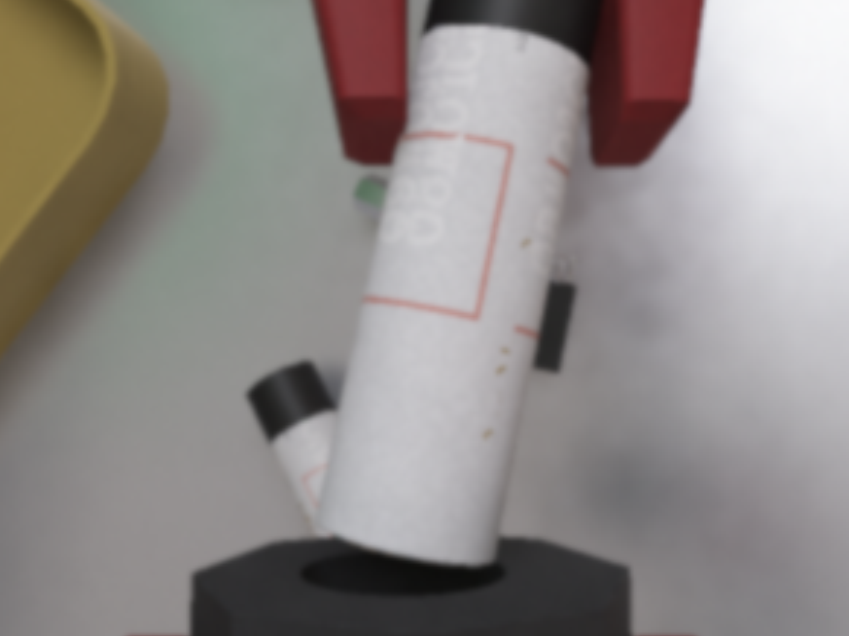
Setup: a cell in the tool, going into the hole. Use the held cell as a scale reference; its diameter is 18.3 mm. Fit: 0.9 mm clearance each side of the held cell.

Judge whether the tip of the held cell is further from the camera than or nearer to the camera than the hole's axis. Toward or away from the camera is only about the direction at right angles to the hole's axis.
further
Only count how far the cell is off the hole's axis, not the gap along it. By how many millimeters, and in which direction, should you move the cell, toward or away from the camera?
2.6 mm toward the camera
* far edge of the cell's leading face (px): [402, 527]
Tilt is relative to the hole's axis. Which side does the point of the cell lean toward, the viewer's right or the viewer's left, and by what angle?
The viewer's left, 12°
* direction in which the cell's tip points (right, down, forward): [-0.21, 0.97, -0.12]
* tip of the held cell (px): [403, 541]
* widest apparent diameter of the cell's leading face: 183 px
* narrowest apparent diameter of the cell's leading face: 30 px
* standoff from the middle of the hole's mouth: 0.0022 m
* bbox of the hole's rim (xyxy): [299, 549, 506, 596]
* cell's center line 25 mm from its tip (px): [454, 298]
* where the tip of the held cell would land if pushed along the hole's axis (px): [403, 564]
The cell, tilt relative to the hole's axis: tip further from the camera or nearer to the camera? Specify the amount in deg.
1 degree nearer
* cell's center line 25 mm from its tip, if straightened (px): [402, 292]
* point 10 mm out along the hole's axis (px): [403, 465]
